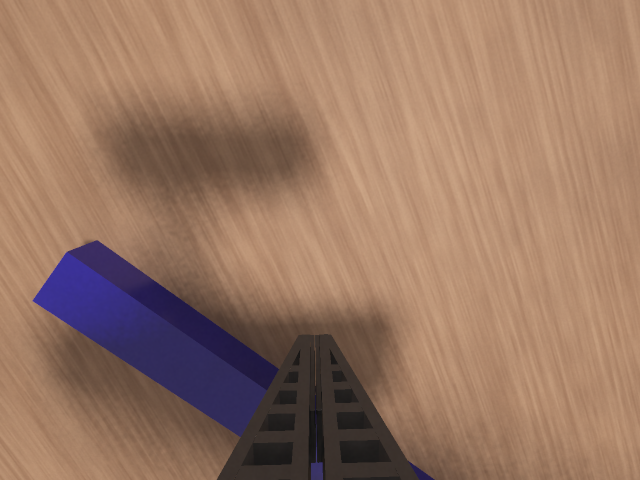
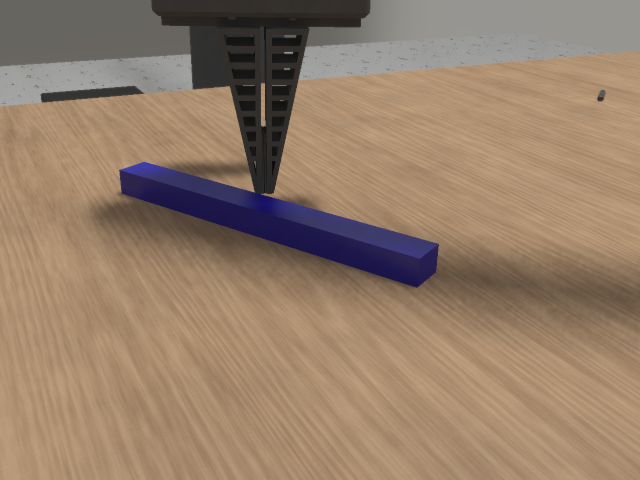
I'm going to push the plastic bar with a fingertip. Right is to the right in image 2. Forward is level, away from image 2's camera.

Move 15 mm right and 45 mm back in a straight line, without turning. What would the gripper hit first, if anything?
The plastic bar
